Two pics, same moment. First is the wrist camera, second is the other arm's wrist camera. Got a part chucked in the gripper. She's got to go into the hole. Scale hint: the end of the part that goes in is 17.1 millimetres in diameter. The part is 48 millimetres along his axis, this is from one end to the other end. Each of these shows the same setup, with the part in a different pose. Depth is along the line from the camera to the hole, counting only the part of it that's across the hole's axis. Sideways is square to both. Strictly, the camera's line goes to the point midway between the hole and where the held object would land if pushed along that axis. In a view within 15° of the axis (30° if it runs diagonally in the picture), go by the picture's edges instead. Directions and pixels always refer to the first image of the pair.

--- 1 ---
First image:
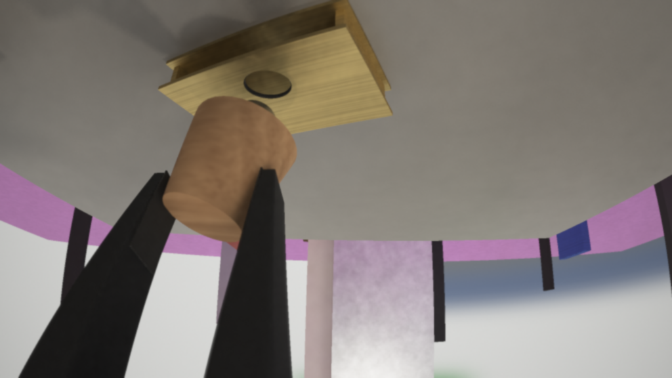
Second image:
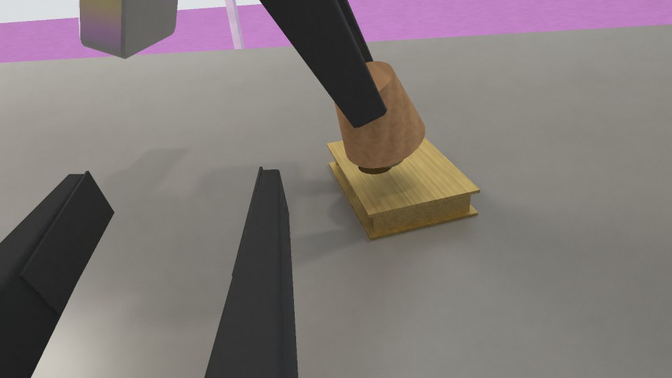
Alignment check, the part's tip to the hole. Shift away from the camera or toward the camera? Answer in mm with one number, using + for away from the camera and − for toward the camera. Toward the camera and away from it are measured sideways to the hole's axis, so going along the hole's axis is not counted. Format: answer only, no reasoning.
-10

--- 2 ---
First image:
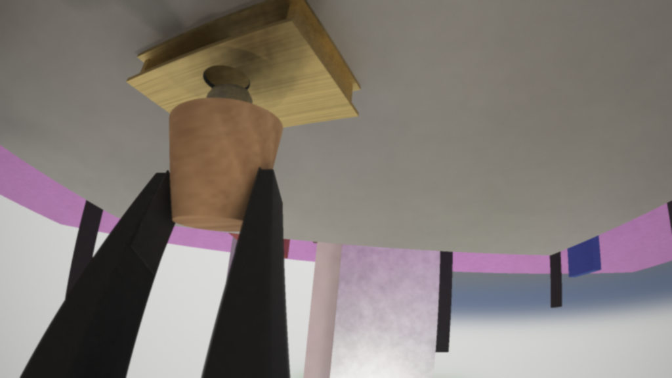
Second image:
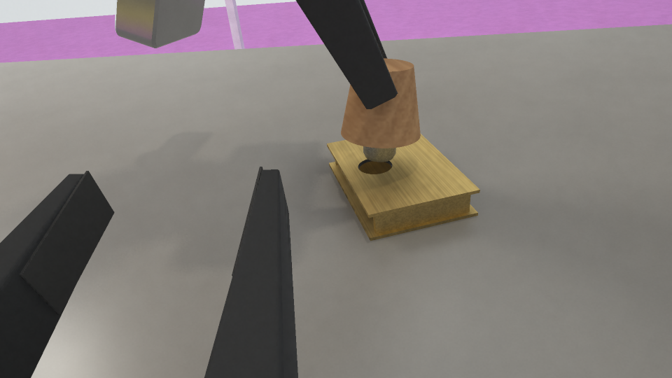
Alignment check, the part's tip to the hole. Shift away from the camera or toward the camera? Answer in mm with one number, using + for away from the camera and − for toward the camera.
-1

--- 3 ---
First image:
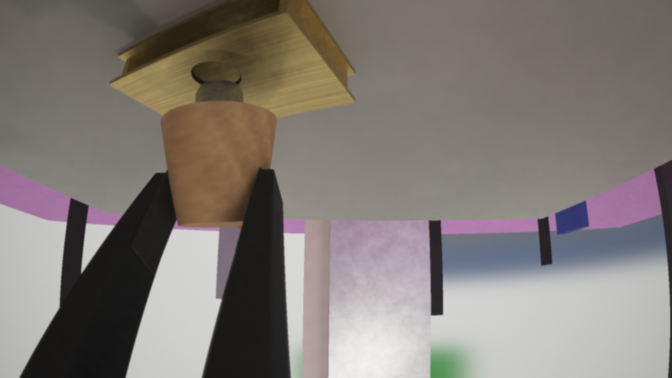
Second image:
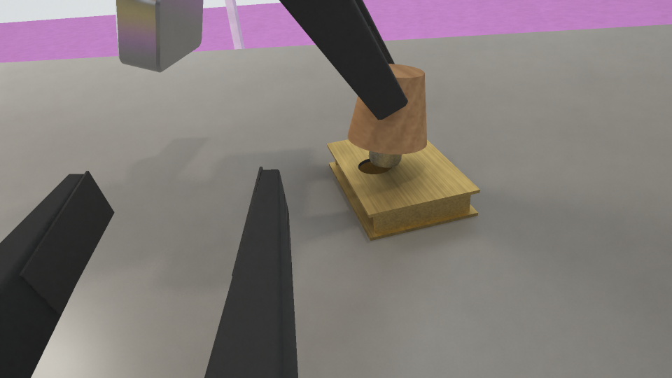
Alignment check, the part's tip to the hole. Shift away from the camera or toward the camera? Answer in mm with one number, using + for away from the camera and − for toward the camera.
-5
